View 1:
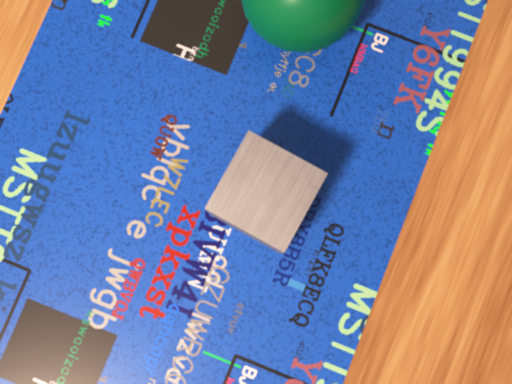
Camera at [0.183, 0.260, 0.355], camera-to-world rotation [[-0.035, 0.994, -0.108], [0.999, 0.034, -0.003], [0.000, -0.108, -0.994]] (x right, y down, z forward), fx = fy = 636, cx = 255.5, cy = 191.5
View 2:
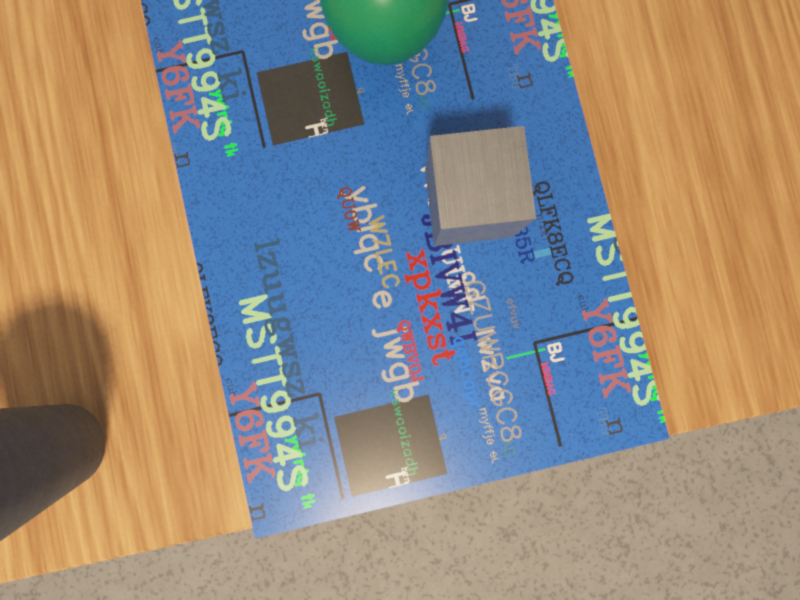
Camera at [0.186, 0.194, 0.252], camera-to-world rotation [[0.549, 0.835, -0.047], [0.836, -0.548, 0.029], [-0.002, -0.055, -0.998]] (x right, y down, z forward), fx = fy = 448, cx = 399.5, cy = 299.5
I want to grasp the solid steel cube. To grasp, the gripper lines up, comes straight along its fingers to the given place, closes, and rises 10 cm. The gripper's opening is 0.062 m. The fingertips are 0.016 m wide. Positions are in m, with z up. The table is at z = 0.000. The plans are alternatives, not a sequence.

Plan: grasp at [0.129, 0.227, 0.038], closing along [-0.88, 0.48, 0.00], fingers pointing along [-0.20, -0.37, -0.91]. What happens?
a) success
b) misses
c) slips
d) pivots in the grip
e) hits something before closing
b

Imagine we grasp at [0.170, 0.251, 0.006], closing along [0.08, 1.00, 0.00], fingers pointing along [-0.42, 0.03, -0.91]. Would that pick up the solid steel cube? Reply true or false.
false

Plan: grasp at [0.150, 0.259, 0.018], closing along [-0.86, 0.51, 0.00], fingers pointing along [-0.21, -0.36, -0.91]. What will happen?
It's held firmly, and lifts cleanly.
